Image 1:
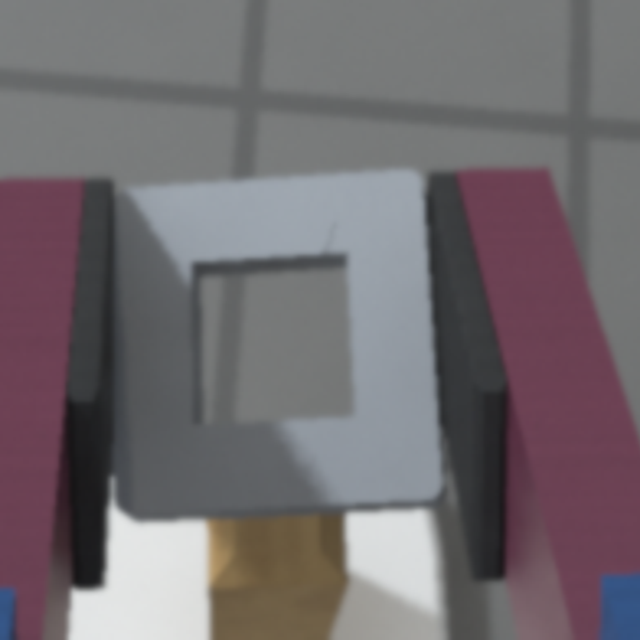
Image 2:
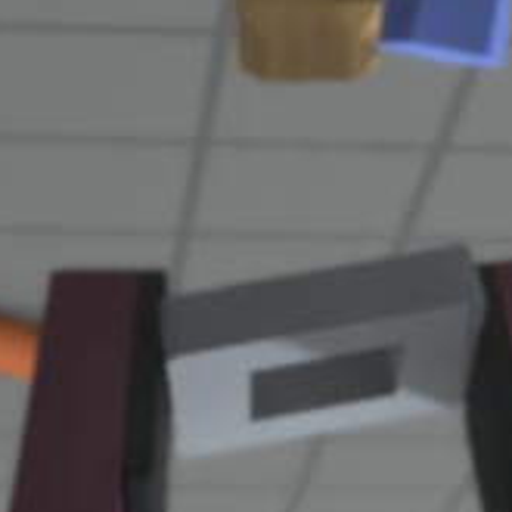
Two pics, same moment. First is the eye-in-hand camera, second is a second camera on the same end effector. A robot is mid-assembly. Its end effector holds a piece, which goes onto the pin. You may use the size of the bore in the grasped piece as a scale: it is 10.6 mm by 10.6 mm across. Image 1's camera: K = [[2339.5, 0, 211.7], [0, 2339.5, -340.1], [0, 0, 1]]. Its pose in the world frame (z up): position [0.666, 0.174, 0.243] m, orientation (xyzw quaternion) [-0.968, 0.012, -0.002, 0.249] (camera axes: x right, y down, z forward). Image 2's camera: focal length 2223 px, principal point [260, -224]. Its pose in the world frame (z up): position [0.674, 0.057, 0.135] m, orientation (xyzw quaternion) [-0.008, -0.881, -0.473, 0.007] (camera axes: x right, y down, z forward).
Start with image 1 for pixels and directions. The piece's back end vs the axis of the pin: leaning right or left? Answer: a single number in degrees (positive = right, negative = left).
-9
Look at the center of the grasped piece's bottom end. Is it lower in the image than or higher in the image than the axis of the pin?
higher
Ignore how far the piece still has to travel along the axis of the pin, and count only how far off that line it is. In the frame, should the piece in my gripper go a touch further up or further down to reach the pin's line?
down
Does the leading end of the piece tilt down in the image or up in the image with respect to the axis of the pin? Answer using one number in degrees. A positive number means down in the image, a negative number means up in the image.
-1
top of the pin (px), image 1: [276, 507]
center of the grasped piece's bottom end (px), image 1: [280, 351]
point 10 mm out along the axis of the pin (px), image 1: [279, 483]
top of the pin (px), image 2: [309, 62]
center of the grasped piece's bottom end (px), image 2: [313, 325]
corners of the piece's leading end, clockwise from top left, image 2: [156, 296], [471, 239], [451, 350], [169, 402]
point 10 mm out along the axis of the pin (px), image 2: [313, 193]
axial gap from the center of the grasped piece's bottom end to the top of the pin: 16.8 mm
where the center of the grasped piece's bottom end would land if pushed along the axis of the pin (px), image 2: [305, 106]
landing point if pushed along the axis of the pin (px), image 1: [274, 401]
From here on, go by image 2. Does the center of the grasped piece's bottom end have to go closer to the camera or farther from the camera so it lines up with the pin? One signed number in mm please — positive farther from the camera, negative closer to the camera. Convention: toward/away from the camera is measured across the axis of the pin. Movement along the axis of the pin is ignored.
-7.4
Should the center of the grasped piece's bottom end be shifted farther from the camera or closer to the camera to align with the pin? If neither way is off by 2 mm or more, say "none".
closer
